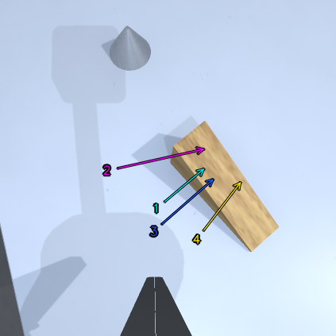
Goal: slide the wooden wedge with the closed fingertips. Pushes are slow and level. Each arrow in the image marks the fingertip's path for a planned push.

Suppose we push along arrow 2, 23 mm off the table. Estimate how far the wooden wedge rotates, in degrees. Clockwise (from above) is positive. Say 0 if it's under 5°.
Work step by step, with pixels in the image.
The push goes from [117, 168] to [203, 149].
In the image, it goes mostly right.
The center of mass is at [214, 178]. Projected to the push's height, it's at [218, 173].
The push's line passes above the center of mass.
Pushing right, above the center of mass, turns it clockwise.
Answer: 24
